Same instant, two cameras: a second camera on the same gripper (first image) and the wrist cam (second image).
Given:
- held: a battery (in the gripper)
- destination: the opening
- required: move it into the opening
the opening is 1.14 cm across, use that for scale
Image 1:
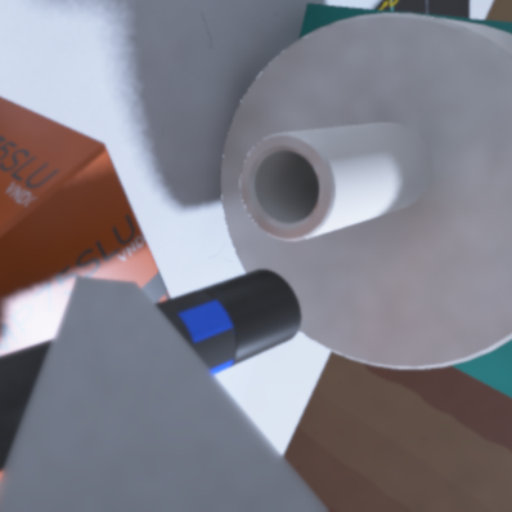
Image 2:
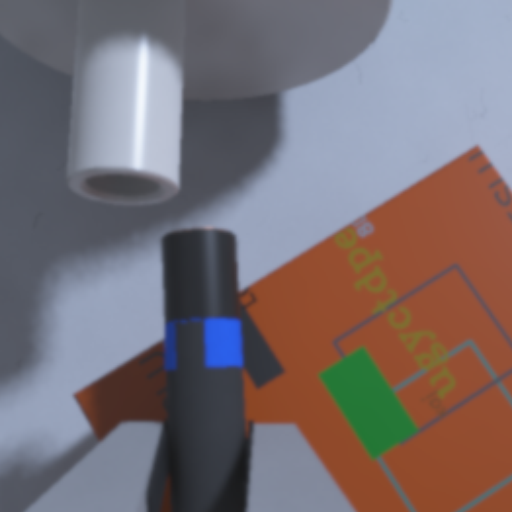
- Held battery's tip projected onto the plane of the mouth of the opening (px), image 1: (311, 288)
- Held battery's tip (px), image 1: (271, 304)
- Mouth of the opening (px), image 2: (122, 188)

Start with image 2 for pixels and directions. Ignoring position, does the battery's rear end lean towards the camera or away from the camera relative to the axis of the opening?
Away

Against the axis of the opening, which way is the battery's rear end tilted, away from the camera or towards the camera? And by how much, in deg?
Away, 3.6°
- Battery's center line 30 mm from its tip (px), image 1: (88, 376)
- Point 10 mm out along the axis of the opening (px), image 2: (119, 252)
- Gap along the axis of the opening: 10 mm
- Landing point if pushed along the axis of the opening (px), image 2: (200, 168)

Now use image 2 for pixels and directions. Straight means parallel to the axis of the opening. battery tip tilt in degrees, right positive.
-4.4

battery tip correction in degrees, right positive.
4.4
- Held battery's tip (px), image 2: (198, 235)
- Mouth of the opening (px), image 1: (282, 187)

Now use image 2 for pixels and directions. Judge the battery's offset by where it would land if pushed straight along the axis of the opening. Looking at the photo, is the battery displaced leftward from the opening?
No
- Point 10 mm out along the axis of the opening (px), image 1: (240, 196)
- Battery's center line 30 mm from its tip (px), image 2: (208, 454)

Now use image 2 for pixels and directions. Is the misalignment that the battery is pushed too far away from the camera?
No

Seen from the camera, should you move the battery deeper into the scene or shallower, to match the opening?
Deeper

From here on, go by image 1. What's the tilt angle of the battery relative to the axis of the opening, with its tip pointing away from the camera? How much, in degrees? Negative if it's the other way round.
-5.7

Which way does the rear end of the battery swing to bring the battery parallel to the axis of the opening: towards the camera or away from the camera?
Towards
